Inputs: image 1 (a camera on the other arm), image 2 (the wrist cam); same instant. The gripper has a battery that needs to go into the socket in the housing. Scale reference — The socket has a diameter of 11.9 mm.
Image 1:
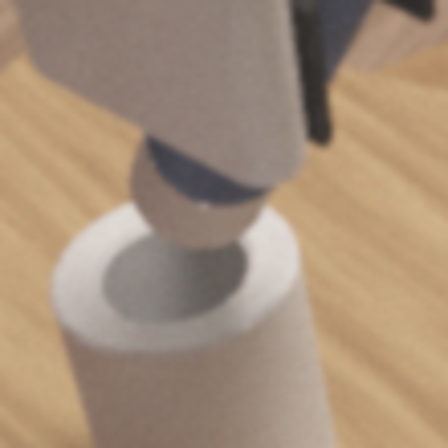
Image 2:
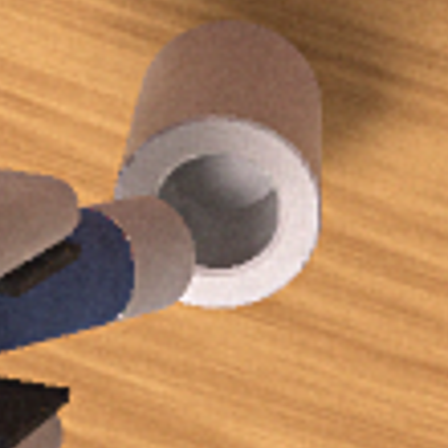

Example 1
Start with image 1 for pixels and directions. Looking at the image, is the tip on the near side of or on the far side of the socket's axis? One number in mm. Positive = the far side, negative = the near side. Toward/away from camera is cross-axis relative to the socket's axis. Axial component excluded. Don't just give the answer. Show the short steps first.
Image 1: tip at [197, 186], socket at [173, 267]
Image 2: tip at [149, 252], socket at [216, 214]
Let g be the gap along the axis, d the offset away from image 1's camera, and s the offset to the right in image 1
s ≈ 3.3 mm
In image 1 it looks 5.5 mm out along the axis: 0.76 g + 0.65 d - 0.01 s = 5.5
In image 2 it looks -5.6 mm across the axis (right is positive): 0.78 d - 0.63 s = -5.6
Solving: g = 11.1 mm, d = -4.5 mm
=> -4.5
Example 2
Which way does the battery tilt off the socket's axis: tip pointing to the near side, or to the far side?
far side
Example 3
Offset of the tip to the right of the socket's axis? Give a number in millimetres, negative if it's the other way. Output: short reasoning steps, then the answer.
Tip at [197, 186], socket at [173, 267]
Gap along the axis ≈ 11.1 mm
Pushed straight in, it lands at [222, 293]
Its miss has a component of 41.4 px right
Scale that way ≈ 12.73 px/mm
Offset = 41.4 / 12.73 = 3.3 mm
=> 3.3
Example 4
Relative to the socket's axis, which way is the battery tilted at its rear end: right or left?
right
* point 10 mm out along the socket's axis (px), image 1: [149, 171]
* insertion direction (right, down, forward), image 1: [0.06, 0.77, 0.63]
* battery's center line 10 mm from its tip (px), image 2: [79, 268]
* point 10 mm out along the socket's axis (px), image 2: [211, 257]
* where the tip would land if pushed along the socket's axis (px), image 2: [158, 205]
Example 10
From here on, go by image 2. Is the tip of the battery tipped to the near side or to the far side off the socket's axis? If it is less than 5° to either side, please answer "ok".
far side
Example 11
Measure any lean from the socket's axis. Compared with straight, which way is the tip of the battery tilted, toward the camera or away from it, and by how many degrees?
Away from the camera, 8°
